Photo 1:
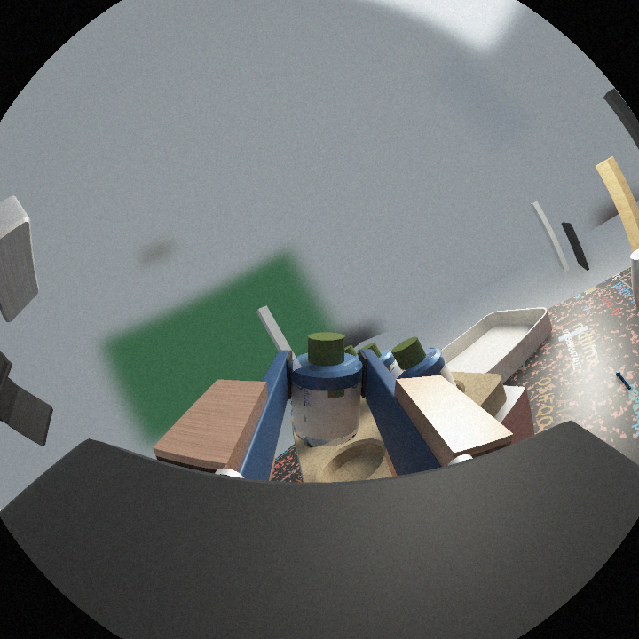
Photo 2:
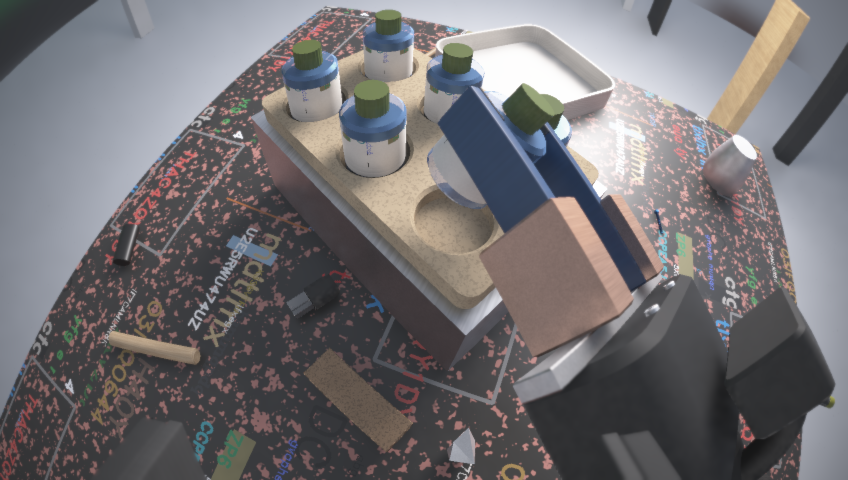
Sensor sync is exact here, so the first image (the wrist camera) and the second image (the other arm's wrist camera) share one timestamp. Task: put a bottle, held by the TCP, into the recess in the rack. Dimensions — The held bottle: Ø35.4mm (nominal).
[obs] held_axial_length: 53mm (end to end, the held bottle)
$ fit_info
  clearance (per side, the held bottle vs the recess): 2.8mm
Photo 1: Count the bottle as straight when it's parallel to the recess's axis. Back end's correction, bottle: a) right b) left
b
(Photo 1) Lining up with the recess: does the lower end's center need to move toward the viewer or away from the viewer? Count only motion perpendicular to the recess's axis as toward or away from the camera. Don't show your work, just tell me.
toward
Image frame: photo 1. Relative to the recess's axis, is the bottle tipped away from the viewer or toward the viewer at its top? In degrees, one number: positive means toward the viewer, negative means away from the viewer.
18
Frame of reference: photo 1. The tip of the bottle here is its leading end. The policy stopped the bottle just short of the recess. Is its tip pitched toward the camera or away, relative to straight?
Its tip is pitched away from the camera.
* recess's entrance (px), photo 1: [349, 463]
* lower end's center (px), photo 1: [326, 429]
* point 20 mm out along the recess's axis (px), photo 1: [332, 438]
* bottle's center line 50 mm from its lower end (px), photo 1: [326, 341]
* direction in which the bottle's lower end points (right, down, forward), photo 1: [0.01, 0.99, 0.15]
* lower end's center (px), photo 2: [456, 179]
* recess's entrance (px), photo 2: [454, 216]
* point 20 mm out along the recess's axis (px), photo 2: [460, 191]
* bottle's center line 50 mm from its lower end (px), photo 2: [533, 103]
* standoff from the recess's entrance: 25.6 mm
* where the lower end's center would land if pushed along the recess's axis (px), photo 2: [450, 212]
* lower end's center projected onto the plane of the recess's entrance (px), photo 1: [347, 461]
